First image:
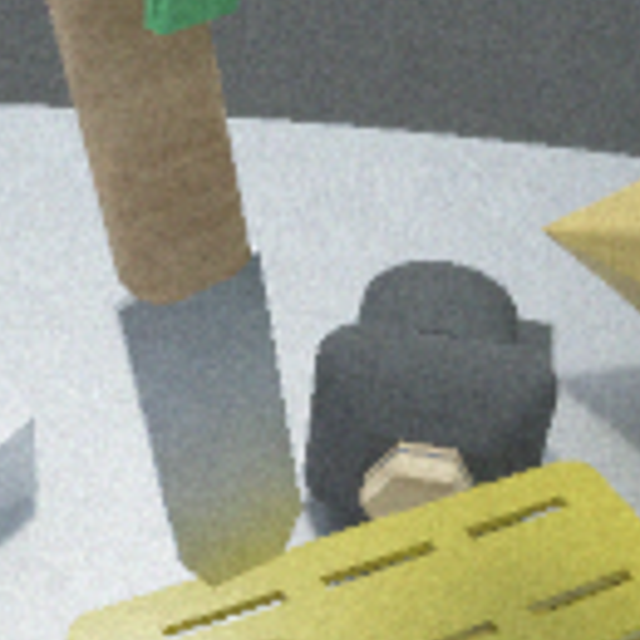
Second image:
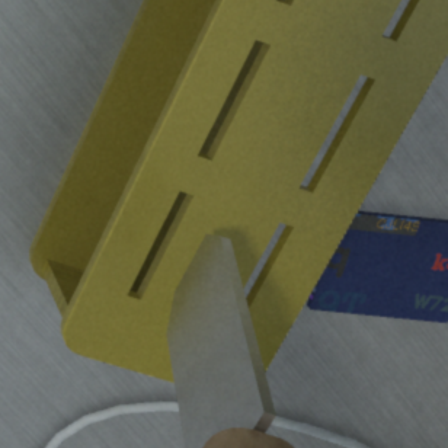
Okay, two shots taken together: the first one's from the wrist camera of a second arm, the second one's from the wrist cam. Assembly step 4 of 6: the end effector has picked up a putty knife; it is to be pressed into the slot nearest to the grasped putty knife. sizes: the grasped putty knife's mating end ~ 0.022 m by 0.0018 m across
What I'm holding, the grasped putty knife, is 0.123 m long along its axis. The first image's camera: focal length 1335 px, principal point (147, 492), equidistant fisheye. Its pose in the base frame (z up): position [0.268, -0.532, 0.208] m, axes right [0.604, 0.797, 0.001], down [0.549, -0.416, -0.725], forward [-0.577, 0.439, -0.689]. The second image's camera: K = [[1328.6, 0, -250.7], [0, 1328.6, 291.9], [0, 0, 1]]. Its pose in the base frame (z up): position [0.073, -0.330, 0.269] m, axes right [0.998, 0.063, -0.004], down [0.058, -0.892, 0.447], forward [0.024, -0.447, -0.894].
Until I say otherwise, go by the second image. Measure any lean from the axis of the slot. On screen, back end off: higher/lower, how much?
Lower, 6.9°
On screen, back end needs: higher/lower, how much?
Higher, 6.9°
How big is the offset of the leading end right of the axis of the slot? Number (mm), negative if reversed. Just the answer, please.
2
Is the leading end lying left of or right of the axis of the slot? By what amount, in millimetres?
2 mm right
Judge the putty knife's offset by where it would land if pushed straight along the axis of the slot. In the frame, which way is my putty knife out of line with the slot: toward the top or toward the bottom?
top
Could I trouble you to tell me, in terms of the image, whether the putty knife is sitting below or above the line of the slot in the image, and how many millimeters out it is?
Above, 2 mm
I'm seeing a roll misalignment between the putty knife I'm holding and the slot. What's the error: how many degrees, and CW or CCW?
2.8° CCW
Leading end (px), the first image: (247, 569)
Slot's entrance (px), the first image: (225, 614)
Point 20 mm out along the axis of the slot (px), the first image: (231, 532)
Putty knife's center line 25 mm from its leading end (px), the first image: (223, 453)
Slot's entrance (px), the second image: (159, 246)
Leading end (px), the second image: (192, 263)
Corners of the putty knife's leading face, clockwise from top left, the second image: (206, 233), (211, 235), (179, 293), (174, 291)
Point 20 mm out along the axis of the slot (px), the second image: (190, 293)
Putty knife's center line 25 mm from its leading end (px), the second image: (209, 342)
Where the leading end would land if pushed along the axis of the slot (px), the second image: (174, 237)
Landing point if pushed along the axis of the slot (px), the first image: (244, 617)
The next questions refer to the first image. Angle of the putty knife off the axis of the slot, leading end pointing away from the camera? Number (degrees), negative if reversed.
-1.3
